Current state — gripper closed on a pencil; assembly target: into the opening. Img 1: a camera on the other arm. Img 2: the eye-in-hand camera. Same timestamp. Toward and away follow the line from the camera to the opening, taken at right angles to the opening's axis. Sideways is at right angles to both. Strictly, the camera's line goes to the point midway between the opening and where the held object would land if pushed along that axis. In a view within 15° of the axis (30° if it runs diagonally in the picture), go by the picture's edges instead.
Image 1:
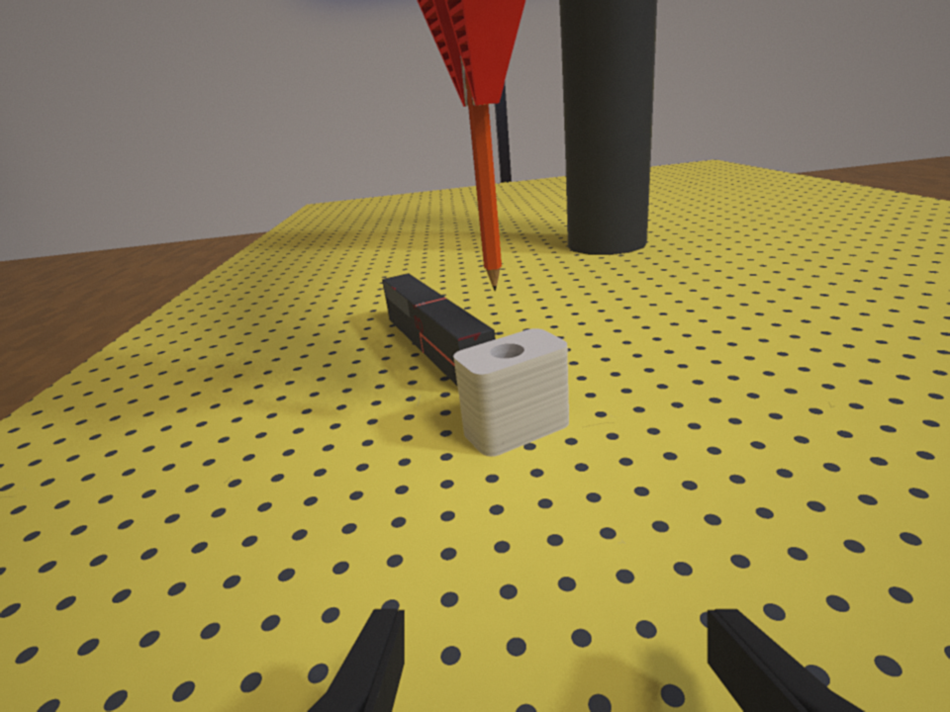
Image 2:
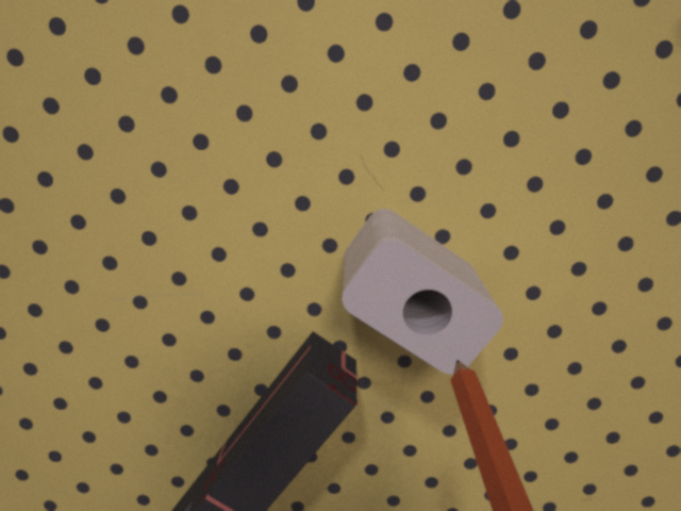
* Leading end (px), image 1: (495, 291)
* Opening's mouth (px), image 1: (507, 350)
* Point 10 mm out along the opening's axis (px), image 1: (505, 329)
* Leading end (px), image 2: (457, 361)
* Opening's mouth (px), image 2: (427, 312)
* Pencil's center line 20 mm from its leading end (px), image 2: (473, 404)
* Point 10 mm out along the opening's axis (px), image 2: (431, 326)
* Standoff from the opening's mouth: 2.84 cm
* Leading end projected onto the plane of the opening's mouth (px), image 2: (440, 316)
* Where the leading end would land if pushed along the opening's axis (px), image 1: (500, 354)
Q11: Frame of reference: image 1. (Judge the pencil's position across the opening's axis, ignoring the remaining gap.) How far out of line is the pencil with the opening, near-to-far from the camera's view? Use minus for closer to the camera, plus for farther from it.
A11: -3.1 mm
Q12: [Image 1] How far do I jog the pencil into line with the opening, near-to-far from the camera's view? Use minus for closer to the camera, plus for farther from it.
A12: +3.1 mm
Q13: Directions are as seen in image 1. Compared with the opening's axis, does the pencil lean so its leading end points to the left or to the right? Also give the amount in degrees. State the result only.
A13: 0°
